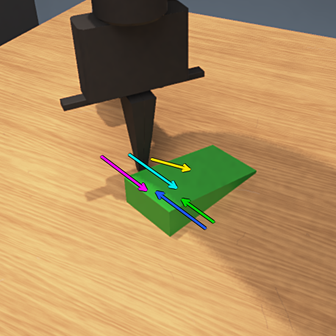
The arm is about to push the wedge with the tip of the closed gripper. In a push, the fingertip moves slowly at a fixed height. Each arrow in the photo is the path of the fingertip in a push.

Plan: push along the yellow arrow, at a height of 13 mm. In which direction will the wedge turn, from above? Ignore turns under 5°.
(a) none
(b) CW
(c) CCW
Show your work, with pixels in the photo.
The push goes from (151, 159) to (189, 169).
In the photo, it goes mostly right.
The center of mass is at (182, 186).
The push's line passes above the center of mass.
Pushing right, above the center of mass, turns it clockwise.
Answer: b
